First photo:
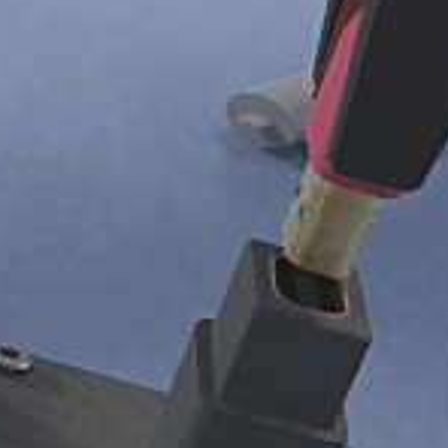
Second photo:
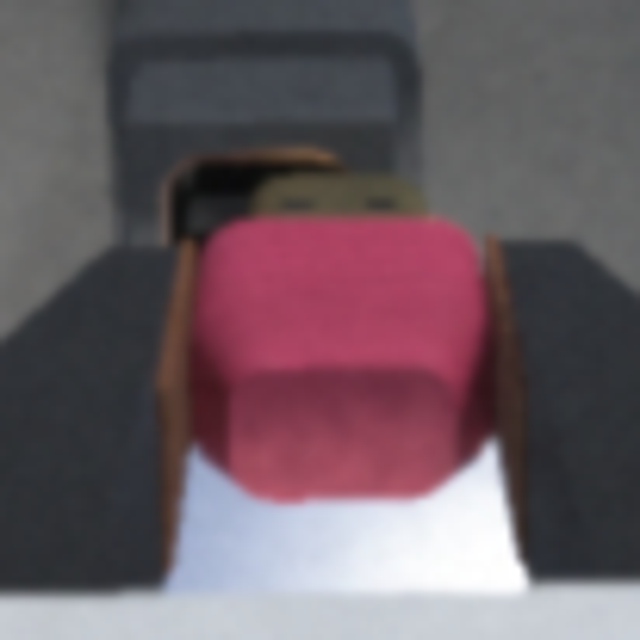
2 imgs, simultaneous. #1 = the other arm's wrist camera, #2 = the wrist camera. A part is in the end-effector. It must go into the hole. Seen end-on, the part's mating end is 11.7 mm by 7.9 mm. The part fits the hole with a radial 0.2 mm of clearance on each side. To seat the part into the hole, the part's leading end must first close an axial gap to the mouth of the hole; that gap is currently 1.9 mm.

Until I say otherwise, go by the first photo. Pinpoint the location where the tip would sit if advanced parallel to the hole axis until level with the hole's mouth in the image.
[308, 266]
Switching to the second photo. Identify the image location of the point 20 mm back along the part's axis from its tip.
[341, 354]
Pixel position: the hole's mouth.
[260, 218]
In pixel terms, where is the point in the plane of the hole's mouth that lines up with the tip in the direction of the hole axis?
[339, 222]
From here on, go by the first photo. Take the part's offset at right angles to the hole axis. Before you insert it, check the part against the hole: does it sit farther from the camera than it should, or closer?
Farther
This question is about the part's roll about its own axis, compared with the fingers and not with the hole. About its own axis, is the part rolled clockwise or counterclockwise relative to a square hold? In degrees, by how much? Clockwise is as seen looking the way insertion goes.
0°
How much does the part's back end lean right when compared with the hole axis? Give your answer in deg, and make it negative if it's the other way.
0
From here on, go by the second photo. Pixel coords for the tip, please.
[339, 232]
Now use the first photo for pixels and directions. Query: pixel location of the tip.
[314, 253]
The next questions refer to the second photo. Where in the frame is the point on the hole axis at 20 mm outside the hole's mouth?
[251, 337]
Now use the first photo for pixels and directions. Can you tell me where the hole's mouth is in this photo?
[309, 285]
